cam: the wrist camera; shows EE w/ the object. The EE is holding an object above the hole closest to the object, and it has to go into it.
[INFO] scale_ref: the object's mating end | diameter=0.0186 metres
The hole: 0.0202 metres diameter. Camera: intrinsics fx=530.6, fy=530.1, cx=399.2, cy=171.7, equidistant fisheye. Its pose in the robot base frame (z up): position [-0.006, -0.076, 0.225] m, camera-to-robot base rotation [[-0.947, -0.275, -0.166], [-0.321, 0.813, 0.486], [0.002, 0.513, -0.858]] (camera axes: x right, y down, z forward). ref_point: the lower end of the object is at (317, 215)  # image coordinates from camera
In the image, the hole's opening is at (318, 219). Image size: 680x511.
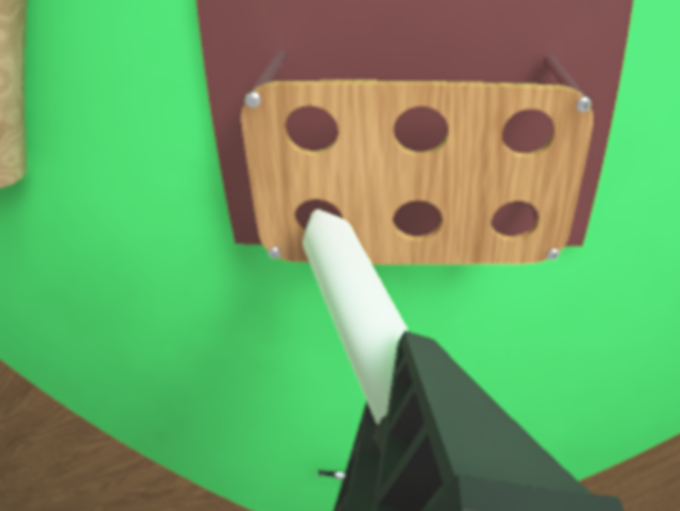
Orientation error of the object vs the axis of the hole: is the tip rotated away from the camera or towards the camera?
away

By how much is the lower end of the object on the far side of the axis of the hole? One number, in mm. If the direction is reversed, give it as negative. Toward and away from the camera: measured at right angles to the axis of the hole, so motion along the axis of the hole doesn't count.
-4

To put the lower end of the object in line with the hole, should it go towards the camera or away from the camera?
away

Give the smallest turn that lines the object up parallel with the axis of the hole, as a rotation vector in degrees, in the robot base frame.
[-9, 19, 0]

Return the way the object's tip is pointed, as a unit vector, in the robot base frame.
[0.33, 0.15, -0.93]

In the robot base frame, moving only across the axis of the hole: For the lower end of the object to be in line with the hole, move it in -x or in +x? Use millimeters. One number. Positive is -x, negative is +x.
+1

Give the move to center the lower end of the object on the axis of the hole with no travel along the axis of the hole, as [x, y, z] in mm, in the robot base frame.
[-1.0, 4.1, 0.0]

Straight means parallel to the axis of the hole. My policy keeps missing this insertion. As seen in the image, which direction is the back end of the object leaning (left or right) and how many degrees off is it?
Right, 20 degrees

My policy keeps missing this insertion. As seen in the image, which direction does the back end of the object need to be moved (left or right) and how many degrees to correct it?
Left, 20 degrees

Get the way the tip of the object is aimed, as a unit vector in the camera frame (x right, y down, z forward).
[-0.36, -0.45, 0.82]

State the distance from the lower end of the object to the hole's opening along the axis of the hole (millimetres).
3 mm

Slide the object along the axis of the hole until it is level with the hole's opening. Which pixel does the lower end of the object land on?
(318, 211)

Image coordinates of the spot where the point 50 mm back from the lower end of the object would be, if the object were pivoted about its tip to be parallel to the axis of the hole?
(298, 306)

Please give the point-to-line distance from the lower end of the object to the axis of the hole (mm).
4 mm

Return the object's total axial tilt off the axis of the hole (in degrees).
21 deg
